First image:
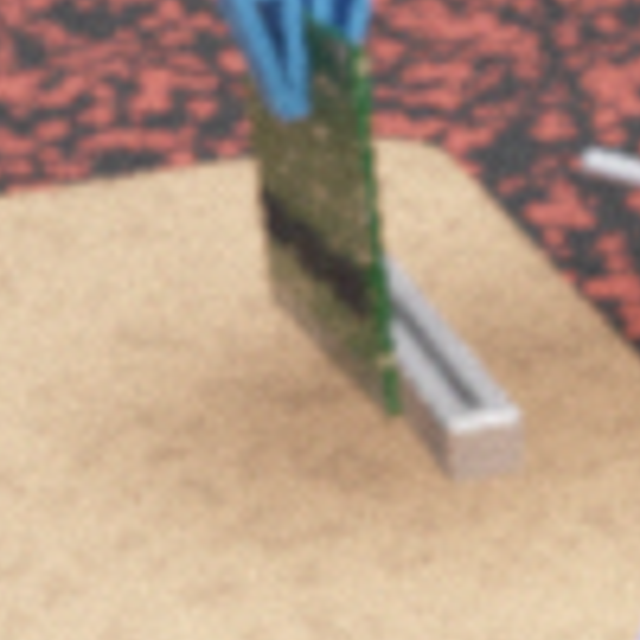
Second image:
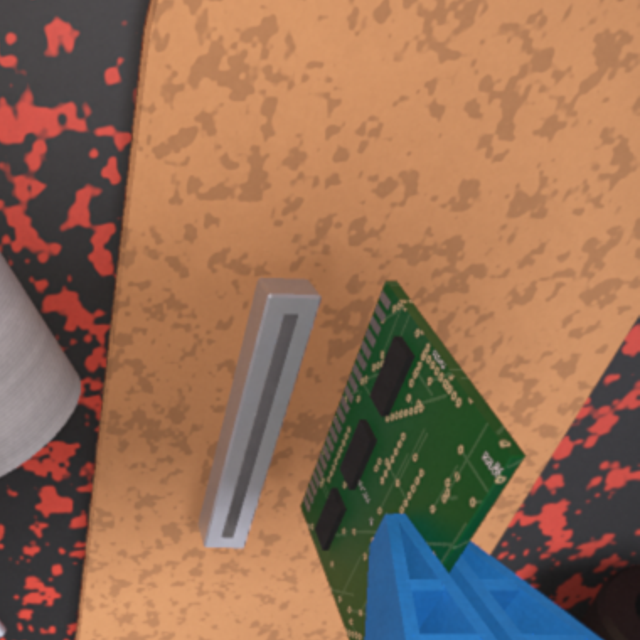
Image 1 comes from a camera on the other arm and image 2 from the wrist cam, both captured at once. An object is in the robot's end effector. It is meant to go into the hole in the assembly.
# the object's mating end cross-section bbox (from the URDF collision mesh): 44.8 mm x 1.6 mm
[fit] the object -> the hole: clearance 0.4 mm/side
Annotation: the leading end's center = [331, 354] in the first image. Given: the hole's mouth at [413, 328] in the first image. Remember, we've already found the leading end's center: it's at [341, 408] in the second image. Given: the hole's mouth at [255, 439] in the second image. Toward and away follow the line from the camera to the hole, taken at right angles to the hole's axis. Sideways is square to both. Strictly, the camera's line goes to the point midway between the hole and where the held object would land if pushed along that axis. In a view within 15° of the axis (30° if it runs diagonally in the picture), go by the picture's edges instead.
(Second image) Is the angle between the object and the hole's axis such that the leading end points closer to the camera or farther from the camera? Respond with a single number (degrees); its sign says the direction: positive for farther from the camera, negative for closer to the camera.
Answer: -4.8
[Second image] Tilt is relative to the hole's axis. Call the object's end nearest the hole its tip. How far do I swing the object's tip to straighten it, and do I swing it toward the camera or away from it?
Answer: 4.8°, away from the camera
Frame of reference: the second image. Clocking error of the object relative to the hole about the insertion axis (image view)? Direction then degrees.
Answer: CCW 2.2 deg
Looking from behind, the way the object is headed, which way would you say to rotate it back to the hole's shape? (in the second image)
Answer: Clockwise.
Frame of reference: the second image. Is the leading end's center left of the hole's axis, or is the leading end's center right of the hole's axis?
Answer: Right
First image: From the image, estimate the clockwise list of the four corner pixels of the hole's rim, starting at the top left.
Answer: [349, 259], [368, 256], [486, 406], [465, 410]
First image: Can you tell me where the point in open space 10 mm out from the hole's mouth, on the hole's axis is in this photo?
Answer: [408, 248]
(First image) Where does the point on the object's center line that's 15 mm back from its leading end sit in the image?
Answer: [317, 226]
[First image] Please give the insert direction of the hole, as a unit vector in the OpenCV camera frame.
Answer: [0.03, 0.90, 0.44]
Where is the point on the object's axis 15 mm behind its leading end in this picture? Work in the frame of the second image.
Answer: [370, 467]
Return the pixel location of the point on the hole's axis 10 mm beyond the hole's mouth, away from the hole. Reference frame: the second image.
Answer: [269, 472]
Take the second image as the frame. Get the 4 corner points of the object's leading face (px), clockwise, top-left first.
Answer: [384, 281], [395, 281], [308, 504], [300, 504]
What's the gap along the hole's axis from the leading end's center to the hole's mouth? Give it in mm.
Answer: 2.4 mm
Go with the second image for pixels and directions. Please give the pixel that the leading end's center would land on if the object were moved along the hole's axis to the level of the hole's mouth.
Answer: [336, 401]
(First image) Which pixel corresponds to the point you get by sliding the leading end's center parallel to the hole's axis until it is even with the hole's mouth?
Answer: [333, 374]
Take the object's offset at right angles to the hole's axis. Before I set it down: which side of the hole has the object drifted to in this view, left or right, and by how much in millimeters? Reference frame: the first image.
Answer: Left, 9.5 millimeters
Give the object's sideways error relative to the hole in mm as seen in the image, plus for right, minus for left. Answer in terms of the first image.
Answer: -9.5 mm
